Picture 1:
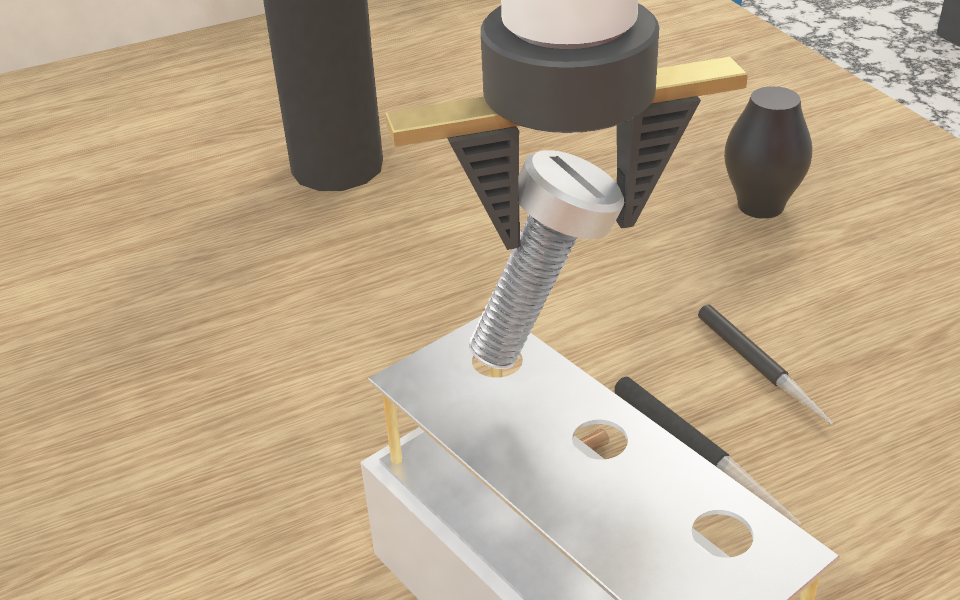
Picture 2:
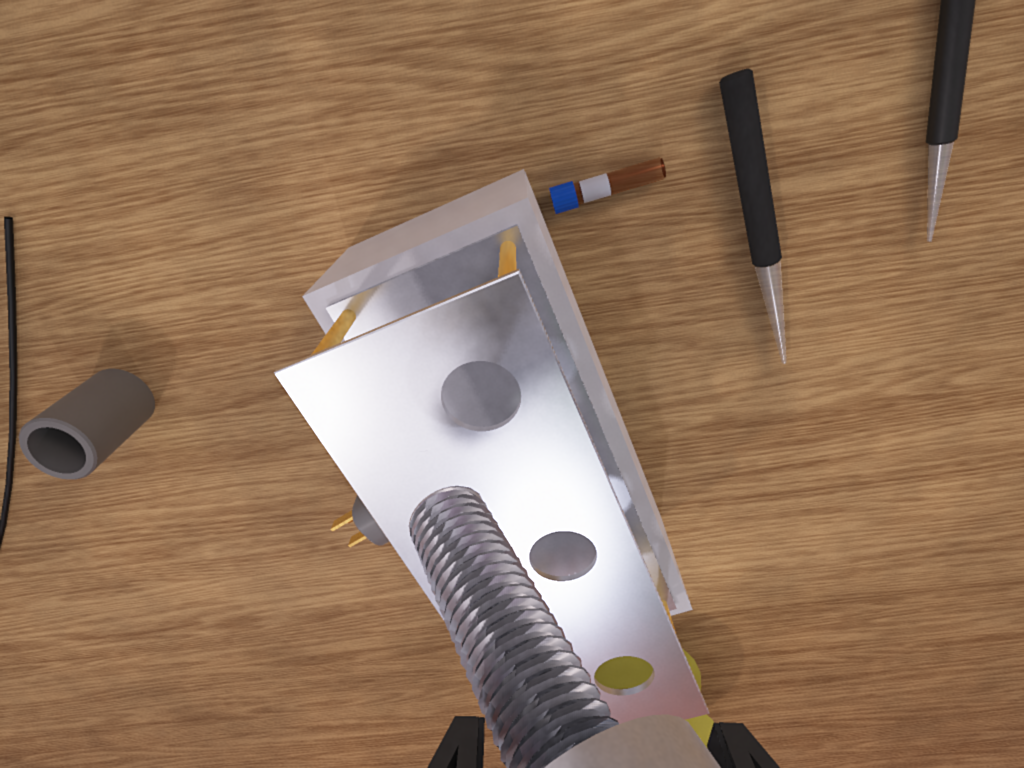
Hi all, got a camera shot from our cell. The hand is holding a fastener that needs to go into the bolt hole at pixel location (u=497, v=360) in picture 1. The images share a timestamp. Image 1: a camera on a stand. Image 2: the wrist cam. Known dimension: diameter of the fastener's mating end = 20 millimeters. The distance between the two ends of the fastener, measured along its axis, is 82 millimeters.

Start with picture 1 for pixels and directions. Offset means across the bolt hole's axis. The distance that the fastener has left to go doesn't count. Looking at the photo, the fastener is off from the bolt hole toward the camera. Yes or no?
Yes
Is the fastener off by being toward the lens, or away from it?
Toward the lens, 22 mm.
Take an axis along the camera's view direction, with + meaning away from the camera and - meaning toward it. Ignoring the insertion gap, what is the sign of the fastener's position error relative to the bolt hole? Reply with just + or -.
-
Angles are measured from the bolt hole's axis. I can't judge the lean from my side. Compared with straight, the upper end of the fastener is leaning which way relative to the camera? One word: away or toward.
away
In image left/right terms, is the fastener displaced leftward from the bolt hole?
Yes
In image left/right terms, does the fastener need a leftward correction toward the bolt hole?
No
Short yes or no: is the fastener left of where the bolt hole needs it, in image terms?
Yes
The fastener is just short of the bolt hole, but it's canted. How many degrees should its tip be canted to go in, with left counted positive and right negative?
-24°
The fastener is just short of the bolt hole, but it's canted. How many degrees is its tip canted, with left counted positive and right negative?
+24°
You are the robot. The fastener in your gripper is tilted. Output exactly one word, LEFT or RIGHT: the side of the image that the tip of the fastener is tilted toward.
LEFT
